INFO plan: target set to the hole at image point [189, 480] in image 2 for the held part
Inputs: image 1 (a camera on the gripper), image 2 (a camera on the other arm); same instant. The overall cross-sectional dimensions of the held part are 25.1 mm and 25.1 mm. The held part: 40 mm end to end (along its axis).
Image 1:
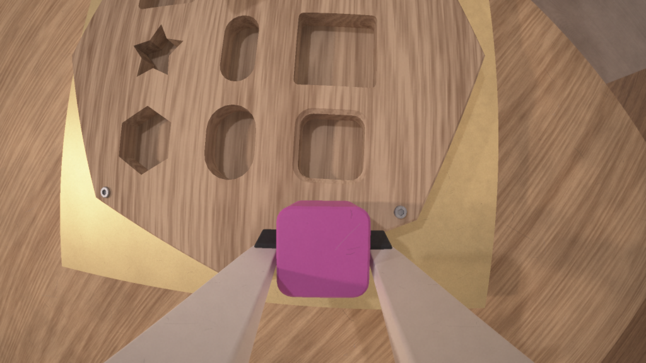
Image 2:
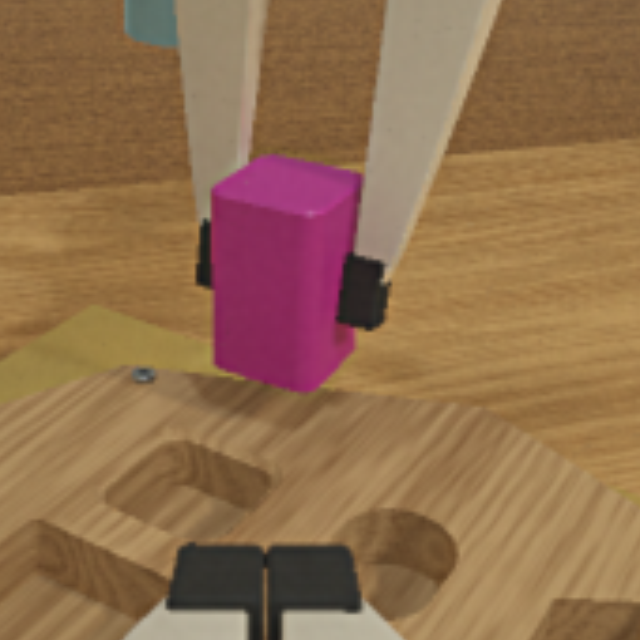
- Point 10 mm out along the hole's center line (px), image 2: (189, 439)

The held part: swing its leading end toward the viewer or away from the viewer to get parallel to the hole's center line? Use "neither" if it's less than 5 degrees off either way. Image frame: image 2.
neither
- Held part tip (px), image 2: (284, 356)

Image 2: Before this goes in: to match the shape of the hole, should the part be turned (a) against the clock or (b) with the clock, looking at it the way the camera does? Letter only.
b

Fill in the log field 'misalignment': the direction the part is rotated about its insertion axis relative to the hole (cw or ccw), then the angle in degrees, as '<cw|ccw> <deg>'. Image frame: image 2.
ccw 3

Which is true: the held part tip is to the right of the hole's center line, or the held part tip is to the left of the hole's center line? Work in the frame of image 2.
Right

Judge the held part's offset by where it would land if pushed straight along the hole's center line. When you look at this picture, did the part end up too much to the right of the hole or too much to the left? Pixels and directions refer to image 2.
right

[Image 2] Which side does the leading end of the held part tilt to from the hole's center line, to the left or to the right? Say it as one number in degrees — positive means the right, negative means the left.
2

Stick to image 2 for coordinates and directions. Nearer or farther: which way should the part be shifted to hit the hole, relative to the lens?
Nearer

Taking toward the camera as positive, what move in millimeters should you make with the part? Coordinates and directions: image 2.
29.4 mm
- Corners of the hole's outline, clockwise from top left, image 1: (300, 112), (365, 115), (362, 180), (296, 177)
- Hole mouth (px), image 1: (331, 145)
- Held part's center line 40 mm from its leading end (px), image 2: (289, 183)
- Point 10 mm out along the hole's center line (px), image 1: (331, 142)

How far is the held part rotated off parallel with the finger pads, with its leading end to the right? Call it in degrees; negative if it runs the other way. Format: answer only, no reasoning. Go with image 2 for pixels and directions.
0
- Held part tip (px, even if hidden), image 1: (323, 233)
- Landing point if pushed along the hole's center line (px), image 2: (281, 404)
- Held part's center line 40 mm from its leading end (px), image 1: (323, 253)
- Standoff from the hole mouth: 0.0123 m
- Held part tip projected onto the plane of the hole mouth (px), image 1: (324, 229)
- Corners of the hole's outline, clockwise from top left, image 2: (91, 491), (172, 426), (283, 469), (208, 542)
